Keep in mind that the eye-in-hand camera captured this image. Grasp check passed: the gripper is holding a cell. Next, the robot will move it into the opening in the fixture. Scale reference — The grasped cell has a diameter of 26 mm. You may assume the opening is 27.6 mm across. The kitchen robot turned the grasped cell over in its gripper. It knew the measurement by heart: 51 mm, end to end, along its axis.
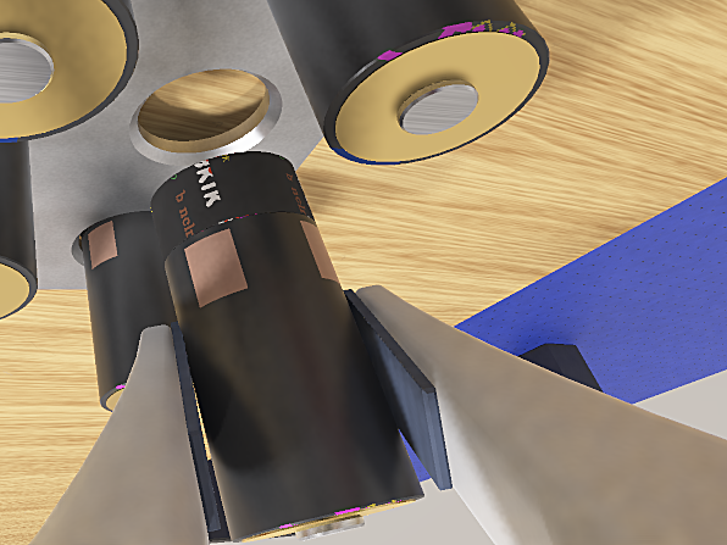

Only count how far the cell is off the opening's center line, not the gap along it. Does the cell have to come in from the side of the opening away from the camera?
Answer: No

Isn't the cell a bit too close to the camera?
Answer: Yes

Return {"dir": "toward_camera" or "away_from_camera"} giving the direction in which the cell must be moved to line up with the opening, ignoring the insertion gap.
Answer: {"dir": "away_from_camera"}

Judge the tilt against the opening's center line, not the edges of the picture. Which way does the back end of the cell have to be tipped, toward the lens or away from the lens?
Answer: Toward the lens

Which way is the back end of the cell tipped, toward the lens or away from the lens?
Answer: Away from the lens

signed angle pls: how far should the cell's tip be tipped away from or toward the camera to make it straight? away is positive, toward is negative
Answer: +5°

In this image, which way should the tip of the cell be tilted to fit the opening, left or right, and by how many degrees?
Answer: Right, 2 degrees

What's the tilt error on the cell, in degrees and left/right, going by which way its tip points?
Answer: 2° left

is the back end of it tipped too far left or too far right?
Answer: right
